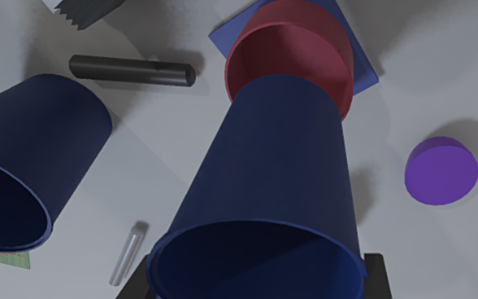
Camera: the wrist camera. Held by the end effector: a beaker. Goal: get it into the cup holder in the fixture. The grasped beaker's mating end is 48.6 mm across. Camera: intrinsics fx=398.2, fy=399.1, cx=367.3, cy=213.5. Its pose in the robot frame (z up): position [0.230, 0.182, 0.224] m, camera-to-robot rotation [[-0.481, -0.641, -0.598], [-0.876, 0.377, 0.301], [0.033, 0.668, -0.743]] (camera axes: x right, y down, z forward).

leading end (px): (287, 125)
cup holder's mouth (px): (289, 88)
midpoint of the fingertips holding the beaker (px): (266, 256)
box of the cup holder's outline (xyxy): [227, 25, 350, 141]
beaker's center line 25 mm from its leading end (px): (281, 162)
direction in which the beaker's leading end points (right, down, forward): [-0.05, -0.74, 0.68]
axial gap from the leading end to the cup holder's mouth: 25 mm
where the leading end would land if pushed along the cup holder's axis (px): (292, 100)
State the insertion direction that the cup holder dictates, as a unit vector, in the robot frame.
[0.00, 0.00, -1.00]
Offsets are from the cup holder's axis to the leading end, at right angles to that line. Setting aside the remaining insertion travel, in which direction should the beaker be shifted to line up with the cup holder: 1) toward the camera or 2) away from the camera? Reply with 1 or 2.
1
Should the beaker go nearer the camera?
Yes
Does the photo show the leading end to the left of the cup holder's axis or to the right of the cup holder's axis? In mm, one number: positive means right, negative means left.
3
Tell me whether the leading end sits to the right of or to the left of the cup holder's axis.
right
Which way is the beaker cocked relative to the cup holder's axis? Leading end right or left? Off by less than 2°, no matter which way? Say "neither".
left
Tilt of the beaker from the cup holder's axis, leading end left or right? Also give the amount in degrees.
left, 3°
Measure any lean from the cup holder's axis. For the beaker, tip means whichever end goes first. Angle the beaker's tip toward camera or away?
away
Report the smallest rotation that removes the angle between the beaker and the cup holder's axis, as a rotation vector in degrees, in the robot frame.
[2, 5, 0]
